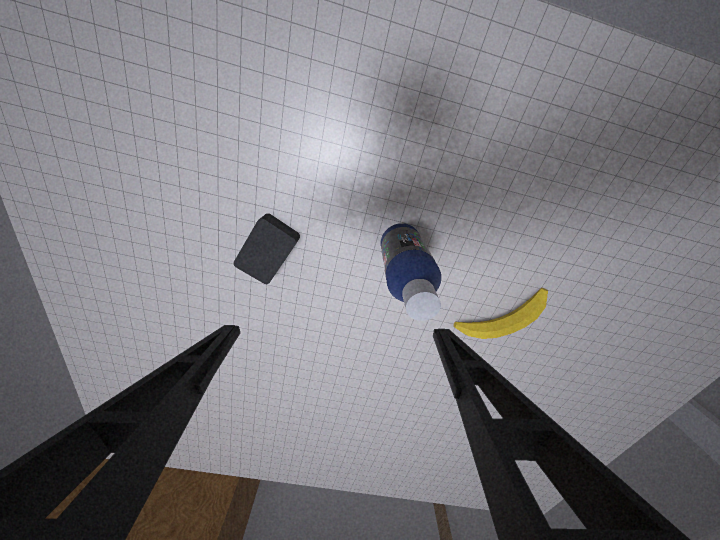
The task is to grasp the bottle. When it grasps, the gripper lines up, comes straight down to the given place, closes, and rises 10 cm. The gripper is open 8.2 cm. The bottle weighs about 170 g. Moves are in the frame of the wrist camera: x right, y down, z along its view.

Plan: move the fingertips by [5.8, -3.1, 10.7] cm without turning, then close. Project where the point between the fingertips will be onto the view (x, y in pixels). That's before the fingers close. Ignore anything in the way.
[417, 263]

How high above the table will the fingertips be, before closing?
11.8 cm

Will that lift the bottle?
No
